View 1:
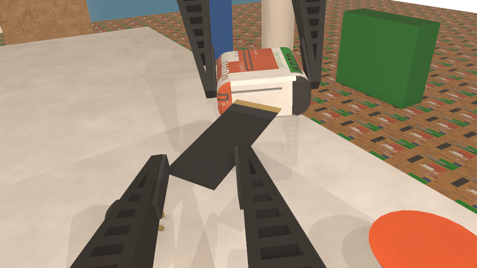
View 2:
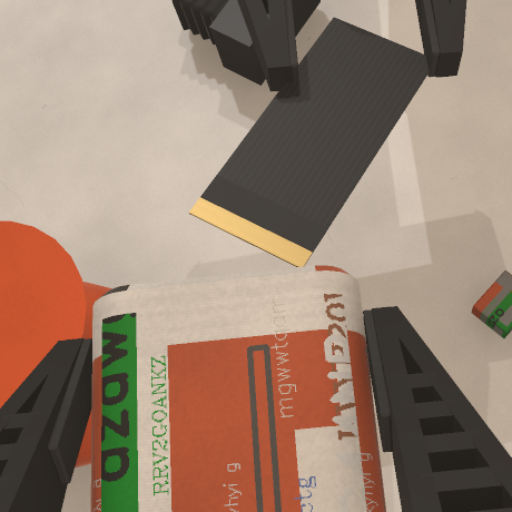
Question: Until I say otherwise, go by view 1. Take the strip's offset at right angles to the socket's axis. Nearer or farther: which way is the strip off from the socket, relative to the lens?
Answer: Farther
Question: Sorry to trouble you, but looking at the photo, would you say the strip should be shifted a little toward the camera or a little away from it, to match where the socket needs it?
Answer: toward
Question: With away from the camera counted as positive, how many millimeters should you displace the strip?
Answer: -2.6 mm
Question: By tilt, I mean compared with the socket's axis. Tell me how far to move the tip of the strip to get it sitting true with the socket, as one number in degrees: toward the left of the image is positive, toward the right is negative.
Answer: 34.7°
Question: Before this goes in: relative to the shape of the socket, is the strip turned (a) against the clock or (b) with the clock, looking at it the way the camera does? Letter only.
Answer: a
